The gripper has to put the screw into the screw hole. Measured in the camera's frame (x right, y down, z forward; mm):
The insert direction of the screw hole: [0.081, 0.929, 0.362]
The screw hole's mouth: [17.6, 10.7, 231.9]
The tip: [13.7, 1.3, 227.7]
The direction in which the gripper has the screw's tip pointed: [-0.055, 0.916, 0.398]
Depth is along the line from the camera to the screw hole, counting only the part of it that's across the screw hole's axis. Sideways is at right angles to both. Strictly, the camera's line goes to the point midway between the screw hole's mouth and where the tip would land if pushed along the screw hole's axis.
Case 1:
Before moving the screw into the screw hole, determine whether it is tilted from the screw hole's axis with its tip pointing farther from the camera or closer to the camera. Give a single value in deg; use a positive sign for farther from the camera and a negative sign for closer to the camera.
2
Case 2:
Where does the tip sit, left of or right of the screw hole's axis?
Left
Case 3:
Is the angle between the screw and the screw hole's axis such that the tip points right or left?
Left
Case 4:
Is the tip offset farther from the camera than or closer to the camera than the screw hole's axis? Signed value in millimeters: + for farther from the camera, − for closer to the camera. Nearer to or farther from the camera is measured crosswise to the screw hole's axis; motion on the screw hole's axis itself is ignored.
-0.6
